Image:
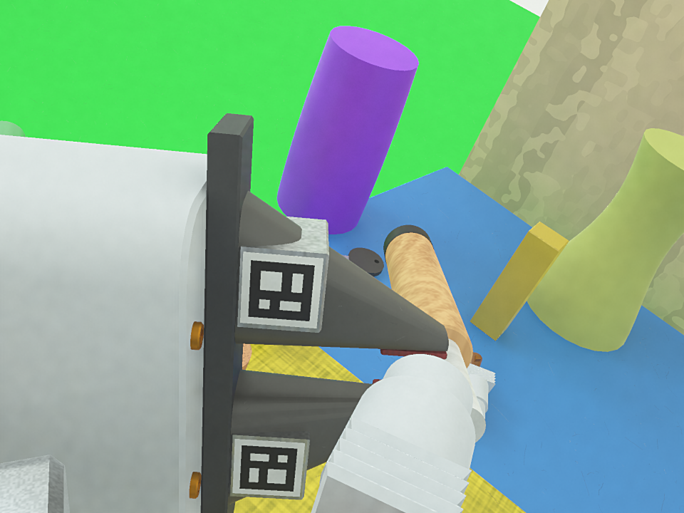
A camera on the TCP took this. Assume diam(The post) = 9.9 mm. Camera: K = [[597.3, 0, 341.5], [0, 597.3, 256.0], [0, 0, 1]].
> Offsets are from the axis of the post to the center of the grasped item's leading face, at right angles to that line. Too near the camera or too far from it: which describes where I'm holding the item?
Too near the camera.

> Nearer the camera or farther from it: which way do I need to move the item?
Farther from it.

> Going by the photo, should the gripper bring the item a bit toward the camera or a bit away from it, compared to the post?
A bit away from the camera, 14.6 mm.

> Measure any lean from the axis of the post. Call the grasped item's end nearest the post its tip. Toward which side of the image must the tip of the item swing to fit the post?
Left

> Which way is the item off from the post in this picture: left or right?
left

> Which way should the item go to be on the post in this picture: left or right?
right
